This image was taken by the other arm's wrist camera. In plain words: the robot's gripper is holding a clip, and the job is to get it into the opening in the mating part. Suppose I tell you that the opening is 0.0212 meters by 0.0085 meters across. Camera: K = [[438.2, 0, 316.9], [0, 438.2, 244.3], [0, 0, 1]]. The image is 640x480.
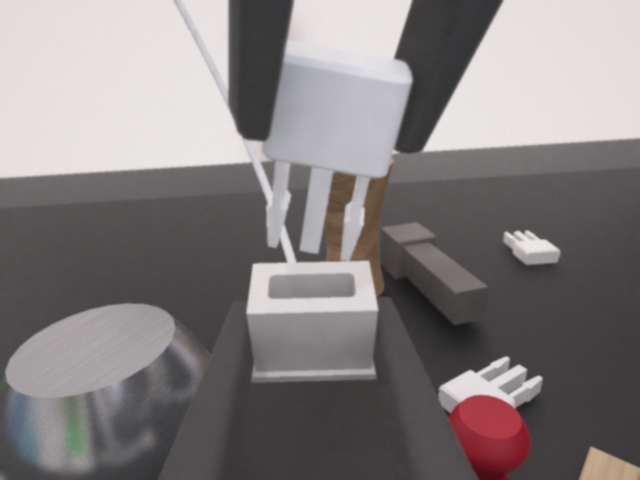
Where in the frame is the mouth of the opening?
[311, 285]
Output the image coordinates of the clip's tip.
[310, 243]
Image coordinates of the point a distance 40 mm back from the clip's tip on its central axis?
[341, 58]
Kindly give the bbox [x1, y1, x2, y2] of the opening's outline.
[267, 272, 356, 299]
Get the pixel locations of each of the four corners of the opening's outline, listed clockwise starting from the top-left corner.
[269, 274], [353, 272], [356, 297], [267, 299]
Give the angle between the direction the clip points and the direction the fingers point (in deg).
5°
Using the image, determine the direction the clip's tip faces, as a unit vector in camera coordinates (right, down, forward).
[-0.14, 0.78, 0.61]
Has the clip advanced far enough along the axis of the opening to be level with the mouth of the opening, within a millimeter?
no
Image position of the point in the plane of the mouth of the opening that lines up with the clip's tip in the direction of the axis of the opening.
[311, 285]
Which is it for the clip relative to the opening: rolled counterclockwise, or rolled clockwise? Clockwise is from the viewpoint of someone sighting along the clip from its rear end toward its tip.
clockwise
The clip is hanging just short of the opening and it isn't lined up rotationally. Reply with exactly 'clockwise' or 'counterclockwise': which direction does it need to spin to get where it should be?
counterclockwise
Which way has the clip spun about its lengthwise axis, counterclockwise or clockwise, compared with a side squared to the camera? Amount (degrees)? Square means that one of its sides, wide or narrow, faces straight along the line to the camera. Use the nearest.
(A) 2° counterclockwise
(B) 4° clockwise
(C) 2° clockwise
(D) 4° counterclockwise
C
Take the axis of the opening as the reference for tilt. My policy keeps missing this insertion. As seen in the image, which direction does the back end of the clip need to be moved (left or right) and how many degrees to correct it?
Left, 9 degrees
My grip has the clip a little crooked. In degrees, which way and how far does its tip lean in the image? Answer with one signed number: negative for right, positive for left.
9°
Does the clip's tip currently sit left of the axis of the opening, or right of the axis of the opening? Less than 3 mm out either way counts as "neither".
neither
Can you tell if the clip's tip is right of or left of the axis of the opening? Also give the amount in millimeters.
0 mm
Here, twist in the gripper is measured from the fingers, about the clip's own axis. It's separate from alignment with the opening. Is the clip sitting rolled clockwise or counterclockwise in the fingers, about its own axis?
clockwise
